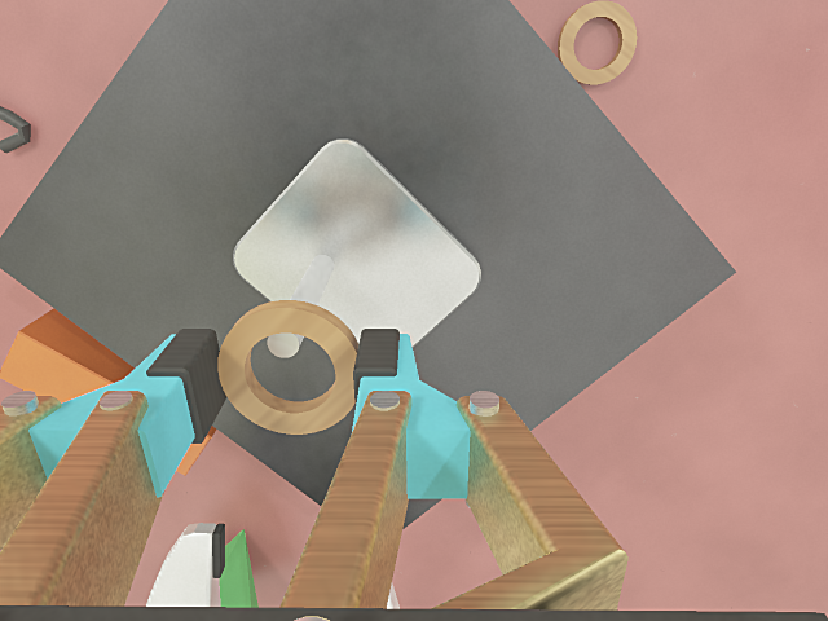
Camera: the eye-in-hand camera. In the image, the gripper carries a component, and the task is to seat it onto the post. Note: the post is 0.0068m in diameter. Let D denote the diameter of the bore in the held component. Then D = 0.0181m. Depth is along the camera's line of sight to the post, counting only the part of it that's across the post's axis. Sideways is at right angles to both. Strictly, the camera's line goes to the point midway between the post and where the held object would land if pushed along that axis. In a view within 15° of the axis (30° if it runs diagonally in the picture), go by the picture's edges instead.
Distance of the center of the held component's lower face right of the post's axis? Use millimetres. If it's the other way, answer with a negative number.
3.9
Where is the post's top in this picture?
(283, 343)
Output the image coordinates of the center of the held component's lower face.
(294, 363)
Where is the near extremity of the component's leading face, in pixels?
(321, 306)
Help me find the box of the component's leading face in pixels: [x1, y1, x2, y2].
[224, 299, 363, 422]
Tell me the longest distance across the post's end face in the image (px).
32
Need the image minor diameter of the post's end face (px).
28
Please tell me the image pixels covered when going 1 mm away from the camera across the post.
4.1
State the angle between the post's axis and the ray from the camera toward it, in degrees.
29.5
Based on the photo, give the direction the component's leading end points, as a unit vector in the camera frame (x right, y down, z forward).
[0.02, -0.39, 0.92]
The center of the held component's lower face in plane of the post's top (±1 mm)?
No
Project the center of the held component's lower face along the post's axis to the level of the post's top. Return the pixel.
(300, 350)
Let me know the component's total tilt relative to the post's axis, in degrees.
0.1
